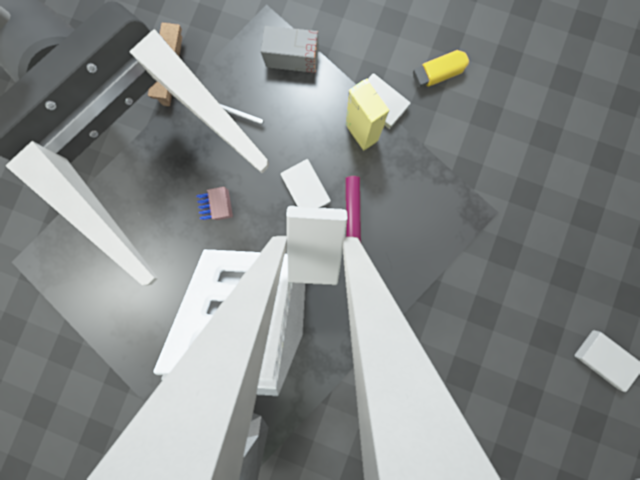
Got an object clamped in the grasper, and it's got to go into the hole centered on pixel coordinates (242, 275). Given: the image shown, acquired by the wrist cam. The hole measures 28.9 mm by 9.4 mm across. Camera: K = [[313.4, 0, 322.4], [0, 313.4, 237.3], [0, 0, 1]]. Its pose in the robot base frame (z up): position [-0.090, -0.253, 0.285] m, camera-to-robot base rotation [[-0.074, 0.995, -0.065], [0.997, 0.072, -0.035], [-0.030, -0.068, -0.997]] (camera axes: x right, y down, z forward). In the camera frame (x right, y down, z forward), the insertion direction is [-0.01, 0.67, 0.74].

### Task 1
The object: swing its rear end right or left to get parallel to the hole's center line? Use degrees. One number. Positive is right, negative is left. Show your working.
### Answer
Leading end at [312, 277]
30 mm back along its center line: [315, 235]
If it were straight, that would be at [311, 241]
The difference has a component of 5.9 px right
At about 2.02 px/mm, that's 5.9 / 2.02 = 2.9 mm
Its rear end leans asin(2.9 / 30) = 6° that way, so its leading end points left
Answer: -6
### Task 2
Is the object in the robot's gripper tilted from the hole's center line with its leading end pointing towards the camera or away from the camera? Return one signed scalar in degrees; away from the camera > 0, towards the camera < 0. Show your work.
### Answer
If it were straight, the object would be seen about 35° from end-on
It's seen about 44° from end-on
Its rear end leans 44 - 35 = 9° away from the camera, so its leading end points towards the camera
Answer: -9
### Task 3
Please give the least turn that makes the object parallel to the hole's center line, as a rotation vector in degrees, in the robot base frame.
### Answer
[2, 9, 2]
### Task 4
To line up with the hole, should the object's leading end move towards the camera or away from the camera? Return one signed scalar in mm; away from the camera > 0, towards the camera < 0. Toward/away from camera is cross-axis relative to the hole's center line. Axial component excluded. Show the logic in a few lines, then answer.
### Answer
Leading end at [312, 277], hole at [242, 275]
Gap along the axis ≈ 1.6 mm
Pushed straight in, it lands at [312, 279]
Its miss has a component of 16.5 px towards the camera
Scale that way ≈ 1.45 px/mm
Offset = 16.5 / 1.45 = 11.4 mm
Answer: 11.4
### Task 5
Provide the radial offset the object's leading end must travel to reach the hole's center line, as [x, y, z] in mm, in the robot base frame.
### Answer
[0.8, -39.5, 0.0]
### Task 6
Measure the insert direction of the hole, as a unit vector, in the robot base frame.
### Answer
[0.62, 0.01, -0.78]
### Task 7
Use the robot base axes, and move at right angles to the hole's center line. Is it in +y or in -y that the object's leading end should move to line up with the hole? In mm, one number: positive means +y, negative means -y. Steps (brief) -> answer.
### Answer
Move right ≈ -37.8 mm, along [-0.24, 0.95, -0.18]
Move away from the camera ≈ 11.4 mm, along [-0.74, -0.30, -0.60]
y: -37.8 × 0.95 + 11.4 × -0.3 = -39.3 mm
Answer: -39.3
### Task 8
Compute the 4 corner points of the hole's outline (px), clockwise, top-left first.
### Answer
[219, 267], [269, 270], [266, 283], [215, 280]
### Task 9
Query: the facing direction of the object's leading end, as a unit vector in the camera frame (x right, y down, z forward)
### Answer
[-0.07, 0.78, 0.62]
